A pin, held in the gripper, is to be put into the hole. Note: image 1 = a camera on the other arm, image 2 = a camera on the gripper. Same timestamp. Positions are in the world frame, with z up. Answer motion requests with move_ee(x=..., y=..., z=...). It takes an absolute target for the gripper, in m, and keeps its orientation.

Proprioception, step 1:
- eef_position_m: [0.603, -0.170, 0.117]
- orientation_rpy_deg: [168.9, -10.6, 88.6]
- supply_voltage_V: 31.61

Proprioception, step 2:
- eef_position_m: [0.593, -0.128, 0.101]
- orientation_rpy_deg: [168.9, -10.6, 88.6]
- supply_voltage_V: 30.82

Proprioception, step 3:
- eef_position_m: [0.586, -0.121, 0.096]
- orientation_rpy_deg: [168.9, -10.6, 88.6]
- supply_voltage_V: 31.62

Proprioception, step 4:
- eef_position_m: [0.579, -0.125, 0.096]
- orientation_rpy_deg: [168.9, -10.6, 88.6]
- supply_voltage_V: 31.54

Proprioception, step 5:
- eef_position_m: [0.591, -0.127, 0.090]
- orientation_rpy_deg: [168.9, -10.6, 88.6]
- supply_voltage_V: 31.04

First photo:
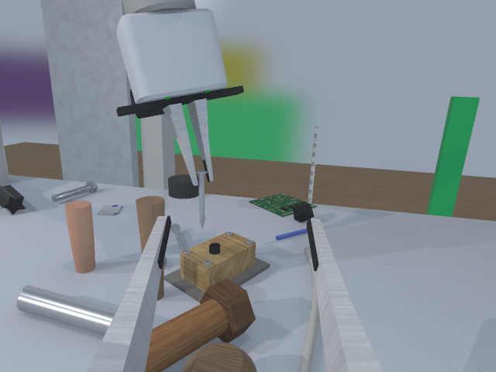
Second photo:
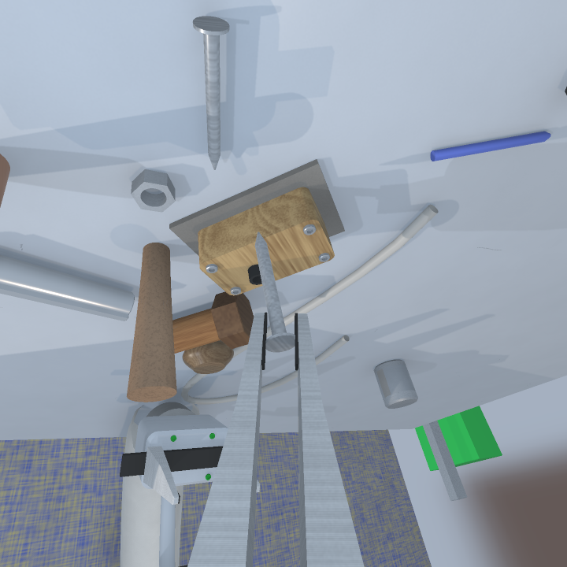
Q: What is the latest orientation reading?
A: [168.9, -10.6, 88.6]
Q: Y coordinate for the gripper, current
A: -0.127 m
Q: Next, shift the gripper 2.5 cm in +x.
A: move_ee(x=0.616, y=-0.127, z=0.090)
